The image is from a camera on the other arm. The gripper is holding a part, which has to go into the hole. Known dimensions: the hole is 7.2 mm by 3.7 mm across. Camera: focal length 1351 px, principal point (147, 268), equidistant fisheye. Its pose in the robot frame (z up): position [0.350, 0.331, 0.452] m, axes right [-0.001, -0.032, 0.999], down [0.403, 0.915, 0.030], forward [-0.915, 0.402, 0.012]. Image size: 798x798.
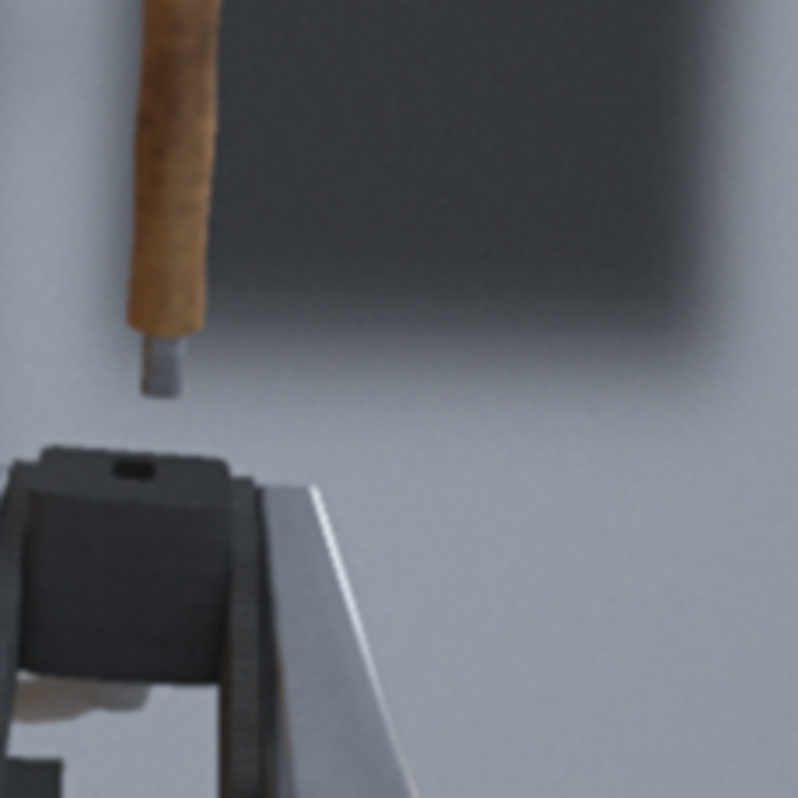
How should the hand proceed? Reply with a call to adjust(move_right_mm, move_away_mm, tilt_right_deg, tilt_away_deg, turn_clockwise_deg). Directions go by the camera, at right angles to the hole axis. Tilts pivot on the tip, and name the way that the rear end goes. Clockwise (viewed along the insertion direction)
adjust(-1.8, 3.9, 1, 8, 0)
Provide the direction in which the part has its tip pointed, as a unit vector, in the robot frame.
[0.18, 0.98, -0.02]
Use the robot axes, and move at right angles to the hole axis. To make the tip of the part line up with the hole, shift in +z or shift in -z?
-z
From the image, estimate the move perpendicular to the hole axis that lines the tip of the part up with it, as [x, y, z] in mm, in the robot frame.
[-3.8, 1.2, -1.7]
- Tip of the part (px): (161, 385)
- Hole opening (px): (133, 469)
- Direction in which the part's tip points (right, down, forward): [-0.05, 0.97, 0.23]
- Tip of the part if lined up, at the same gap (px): (140, 375)
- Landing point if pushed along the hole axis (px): (153, 482)
